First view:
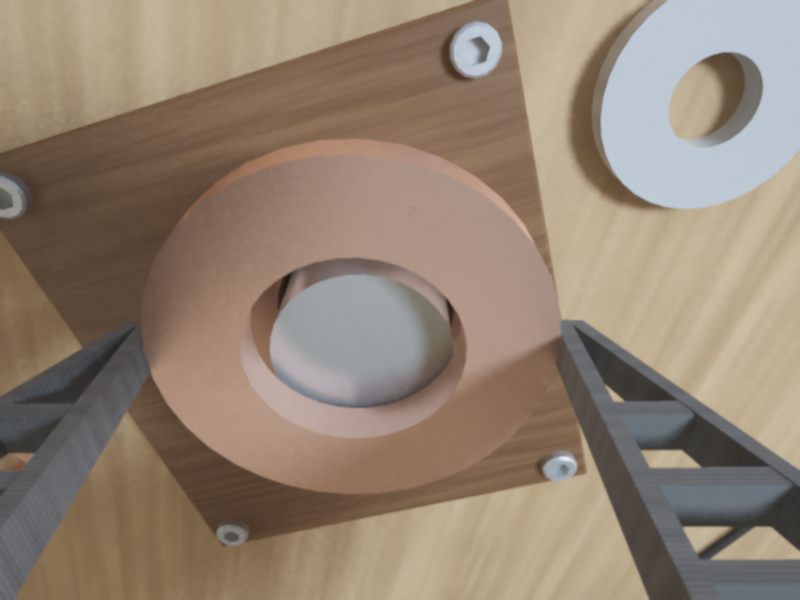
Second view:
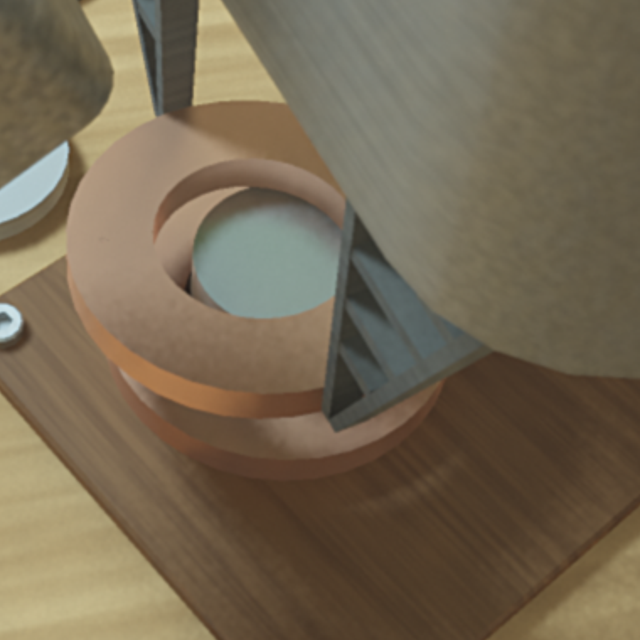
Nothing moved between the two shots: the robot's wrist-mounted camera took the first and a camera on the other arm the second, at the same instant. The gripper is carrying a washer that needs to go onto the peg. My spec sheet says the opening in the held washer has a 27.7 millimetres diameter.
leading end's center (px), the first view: [356, 330]
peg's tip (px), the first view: [362, 355]
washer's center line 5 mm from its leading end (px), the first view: [355, 353]
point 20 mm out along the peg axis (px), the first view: [352, 465]
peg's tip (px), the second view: [284, 253]
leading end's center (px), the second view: [253, 262]
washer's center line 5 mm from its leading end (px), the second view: [256, 239]
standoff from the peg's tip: 0.1 cm
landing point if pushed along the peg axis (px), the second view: [253, 267]
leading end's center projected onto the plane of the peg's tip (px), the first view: [357, 325]

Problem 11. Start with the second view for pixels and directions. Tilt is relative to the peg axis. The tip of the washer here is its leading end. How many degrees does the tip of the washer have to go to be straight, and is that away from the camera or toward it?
2°, away from the camera

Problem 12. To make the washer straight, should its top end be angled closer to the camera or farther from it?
It should be angled closer to the camera.

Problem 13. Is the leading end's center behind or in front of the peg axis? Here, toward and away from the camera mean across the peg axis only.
in front

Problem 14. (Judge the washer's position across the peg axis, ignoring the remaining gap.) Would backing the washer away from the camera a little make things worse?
No

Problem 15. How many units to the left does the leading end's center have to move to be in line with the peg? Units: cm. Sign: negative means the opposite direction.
-0.4

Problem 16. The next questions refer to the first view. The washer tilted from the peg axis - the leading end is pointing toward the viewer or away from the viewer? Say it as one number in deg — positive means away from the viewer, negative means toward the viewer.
-2

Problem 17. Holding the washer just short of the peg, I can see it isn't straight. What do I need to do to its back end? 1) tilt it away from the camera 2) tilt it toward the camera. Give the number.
2
